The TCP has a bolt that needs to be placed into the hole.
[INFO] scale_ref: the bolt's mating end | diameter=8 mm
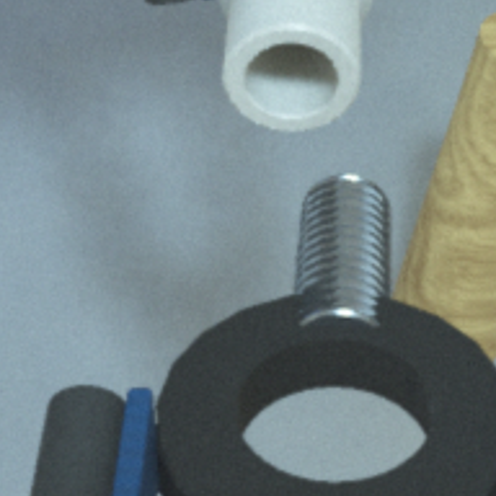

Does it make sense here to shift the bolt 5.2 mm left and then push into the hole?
No. Tilt the bolt's tail end 2° right and 7° away from the camera, pivoting on its tip. Then make that move, and push it straight in.
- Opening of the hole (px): [291, 81]
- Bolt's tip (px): [346, 209]
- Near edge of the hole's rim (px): [291, 44]
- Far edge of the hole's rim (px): [291, 117]
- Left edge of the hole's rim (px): [244, 80]
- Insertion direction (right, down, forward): [0.01, -0.57, 0.82]
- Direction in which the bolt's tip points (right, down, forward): [0.04, -0.47, 0.88]
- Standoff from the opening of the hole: 17.6 mm
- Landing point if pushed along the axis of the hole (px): [345, 80]
